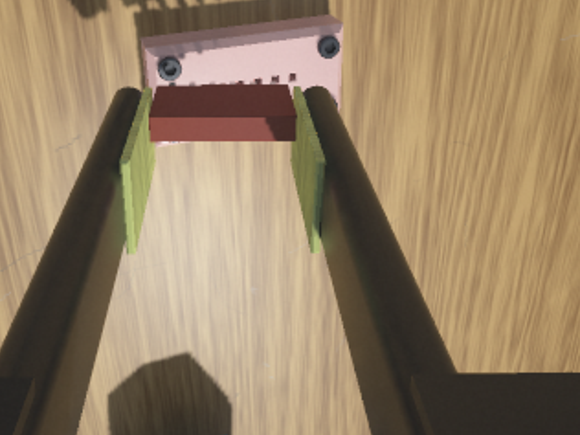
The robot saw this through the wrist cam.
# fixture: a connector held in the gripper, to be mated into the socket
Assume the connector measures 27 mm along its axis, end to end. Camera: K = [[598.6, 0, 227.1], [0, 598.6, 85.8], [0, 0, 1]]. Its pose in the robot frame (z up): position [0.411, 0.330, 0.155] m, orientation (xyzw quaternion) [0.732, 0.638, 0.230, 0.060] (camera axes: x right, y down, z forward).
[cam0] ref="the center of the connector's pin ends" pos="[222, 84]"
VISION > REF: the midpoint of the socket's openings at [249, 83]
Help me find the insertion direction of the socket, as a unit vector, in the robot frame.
[0.00, 0.00, -1.00]
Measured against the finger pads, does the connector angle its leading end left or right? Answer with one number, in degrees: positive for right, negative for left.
0
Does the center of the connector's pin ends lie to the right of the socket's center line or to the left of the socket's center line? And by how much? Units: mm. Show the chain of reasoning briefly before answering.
Leading end at [222, 84], socket at [249, 83]
Gap along the axis ≈ 8.5 mm
Pushed straight in, it lands at [214, 72]
Its miss has a component of 34.7 px left
Scale that way ≈ 3.58 px/mm
Offset = 34.7 / 3.58 = 9.7 mm
=> left, 9.7 mm
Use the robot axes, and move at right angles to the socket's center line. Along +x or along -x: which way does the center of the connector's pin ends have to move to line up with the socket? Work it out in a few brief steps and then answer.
Move right ≈ 9.7 mm, along [0.08, 1.00, 0.00]
Move toward the bottom of the picture ≈ 4.3 mm, along [1.00, -0.08, 0.00]
x: 9.7 × 0.08 + 4.3 × 1.0 = 5.1 mm
=> +x
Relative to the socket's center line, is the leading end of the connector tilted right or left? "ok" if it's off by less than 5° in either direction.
right
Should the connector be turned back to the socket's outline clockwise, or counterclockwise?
counterclockwise
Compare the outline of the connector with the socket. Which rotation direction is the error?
Clockwise
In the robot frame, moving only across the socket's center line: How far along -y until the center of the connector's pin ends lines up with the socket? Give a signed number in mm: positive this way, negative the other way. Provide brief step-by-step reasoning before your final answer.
Move right ≈ 9.7 mm, along [0.08, 1.00, 0.00]
Move toward the bottom of the picture ≈ 4.3 mm, along [1.00, -0.08, 0.00]
y: 9.7 × 1.0 + 4.3 × -0.08 = 9.4 mm
=> -9.4
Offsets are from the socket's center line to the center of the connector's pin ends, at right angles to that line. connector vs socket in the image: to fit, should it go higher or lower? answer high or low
low
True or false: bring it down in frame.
True
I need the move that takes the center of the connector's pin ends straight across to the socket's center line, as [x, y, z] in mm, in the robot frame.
[5.1, 9.3, 0.0]
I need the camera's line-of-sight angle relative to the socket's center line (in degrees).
29°
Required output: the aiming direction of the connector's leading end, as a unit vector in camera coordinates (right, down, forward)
[-0.01, -0.36, 0.93]
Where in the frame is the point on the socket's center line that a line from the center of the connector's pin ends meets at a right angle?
[258, 95]
